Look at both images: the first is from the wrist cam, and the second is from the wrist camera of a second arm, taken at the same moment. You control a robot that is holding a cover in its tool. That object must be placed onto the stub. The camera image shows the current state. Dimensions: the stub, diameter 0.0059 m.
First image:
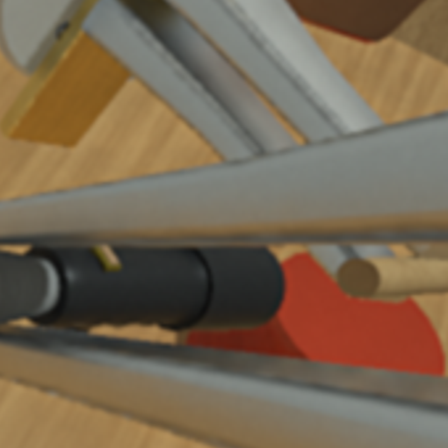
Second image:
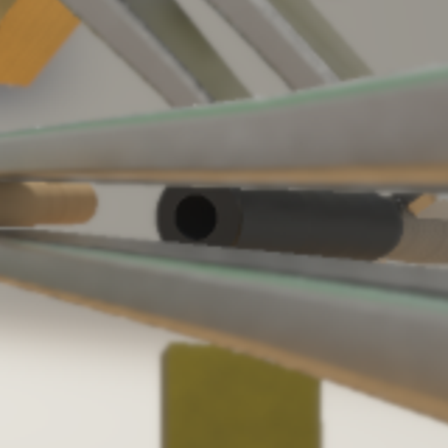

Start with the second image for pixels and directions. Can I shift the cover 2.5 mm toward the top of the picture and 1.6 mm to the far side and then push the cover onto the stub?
No. Tilt the cover's back end 4° toward the top of the picture and 4° to the far side, pivoting on its leading end. Then make that move, and guide it straight on.
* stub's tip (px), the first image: (357,278)
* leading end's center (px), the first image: (242,283)
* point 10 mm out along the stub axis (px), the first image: (312,280)
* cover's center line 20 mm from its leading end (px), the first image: (126,284)
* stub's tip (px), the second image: (77,201)
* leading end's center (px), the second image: (195,217)
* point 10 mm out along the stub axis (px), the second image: (132,200)
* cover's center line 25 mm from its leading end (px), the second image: (322,223)
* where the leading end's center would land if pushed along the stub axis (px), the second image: (89,221)
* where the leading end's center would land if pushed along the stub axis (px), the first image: (335,278)
